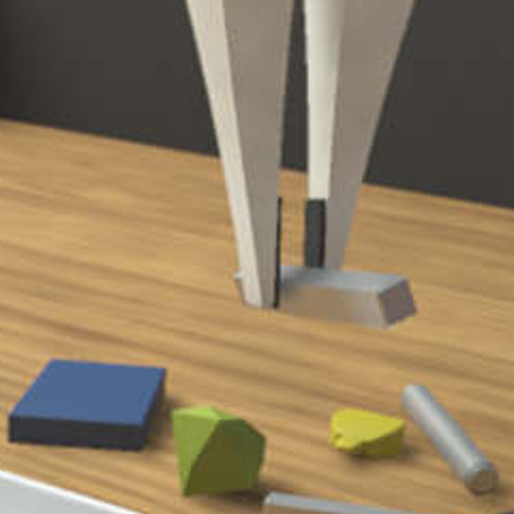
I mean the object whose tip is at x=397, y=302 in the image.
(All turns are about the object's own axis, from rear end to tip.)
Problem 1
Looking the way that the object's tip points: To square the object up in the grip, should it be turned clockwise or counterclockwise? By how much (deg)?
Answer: counterclockwise, 25 deg
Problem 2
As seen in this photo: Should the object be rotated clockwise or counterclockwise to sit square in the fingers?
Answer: clockwise
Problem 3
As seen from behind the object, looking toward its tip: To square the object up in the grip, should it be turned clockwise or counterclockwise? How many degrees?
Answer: counterclockwise, 25 deg
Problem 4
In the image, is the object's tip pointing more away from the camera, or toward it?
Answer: toward
